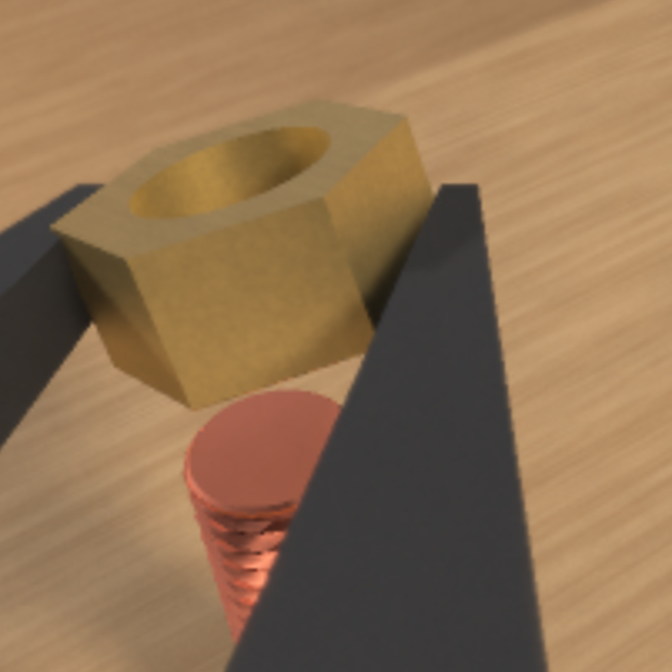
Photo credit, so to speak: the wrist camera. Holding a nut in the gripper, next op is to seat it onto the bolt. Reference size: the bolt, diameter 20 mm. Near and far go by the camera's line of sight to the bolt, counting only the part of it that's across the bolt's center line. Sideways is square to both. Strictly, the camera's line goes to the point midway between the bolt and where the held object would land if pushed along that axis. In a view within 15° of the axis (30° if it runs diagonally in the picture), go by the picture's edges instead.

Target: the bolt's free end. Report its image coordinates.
(270, 445)

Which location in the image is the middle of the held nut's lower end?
(287, 312)

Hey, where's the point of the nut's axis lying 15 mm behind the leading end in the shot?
(238, 187)

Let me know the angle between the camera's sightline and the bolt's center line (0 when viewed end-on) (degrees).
45°

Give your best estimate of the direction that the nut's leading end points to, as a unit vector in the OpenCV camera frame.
[0.23, 0.89, 0.39]

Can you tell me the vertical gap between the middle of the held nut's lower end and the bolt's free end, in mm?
19.8 mm

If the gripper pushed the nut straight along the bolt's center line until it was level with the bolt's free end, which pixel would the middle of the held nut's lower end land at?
(315, 441)

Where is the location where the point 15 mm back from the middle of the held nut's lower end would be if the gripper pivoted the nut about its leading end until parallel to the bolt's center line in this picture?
(263, 200)

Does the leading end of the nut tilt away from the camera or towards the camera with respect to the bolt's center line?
Towards

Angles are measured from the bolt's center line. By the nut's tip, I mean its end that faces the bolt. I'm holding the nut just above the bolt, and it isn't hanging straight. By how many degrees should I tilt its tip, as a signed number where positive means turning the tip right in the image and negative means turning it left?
-8°
